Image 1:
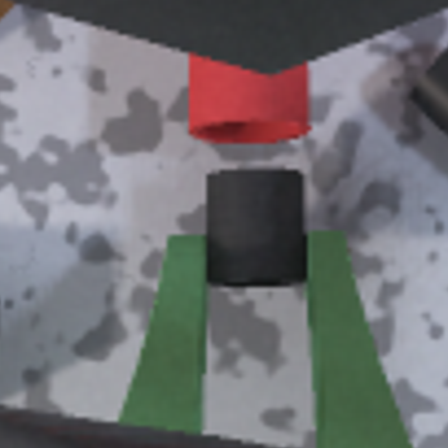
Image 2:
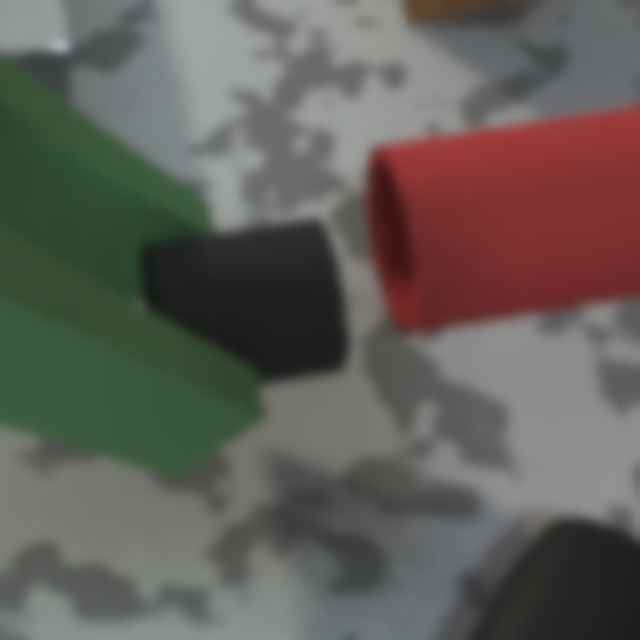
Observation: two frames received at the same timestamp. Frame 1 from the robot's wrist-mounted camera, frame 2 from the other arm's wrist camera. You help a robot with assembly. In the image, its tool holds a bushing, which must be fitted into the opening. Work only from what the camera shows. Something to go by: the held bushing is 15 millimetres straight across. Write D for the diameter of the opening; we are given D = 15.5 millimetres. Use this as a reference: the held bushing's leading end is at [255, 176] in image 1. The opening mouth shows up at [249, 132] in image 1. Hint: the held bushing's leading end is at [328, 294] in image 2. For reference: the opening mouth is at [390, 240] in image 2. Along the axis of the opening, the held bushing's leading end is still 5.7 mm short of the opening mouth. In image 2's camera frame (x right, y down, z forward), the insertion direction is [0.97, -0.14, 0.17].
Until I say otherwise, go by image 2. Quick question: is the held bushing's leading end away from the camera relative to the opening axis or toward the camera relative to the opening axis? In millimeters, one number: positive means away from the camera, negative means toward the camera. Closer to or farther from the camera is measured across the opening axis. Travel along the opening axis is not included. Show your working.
Image 2: leading end at [328, 294], opening at [390, 240]
Image 1: leading end at [255, 176], opening at [249, 132]
Let g be the gap along the axis, d the offset away from image 2's camera, and s the offset downward in image 2
s ≈ 4.1 mm
In image 2 it looks 6.6 mm out along the axis: 0.97 g + 0.23 d = 6.6
In image 1 it looks 0.7 mm across the axis (right is positive): -0.59 d + 0.81 s = 0.7
Solving: g = 5.8 mm, d = 4.4 mm
Answer: 4.4
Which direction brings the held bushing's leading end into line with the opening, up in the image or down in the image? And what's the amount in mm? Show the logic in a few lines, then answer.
Leading end at [328, 294], opening at [390, 240]
Gap along the axis ≈ 5.7 mm
Pushed straight in, it lands at [386, 284]
Its miss has a component of 43.7 px down in the image
Scale that way ≈ 10.62 px/mm
Offset = 43.7 / 10.62 = 4.1 mm
Answer: Up, 4.1 mm
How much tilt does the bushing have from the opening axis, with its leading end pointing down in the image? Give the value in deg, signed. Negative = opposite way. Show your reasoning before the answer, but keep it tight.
Leading end at [328, 294]
10 mm back along its center line: [224, 311]
If it were straight, that would be at [224, 311]
The difference has a component of 0.0 px down in the image
At about 10.66 px/mm, that's 0.0 / 10.66 = 0.0 mm
Its rear end leans asin(0.0 / 10) = 0° that way
Answer: 0
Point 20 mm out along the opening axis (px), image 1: [252, 264]
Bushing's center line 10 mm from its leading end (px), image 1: [256, 240]
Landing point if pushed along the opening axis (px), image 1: [254, 140]
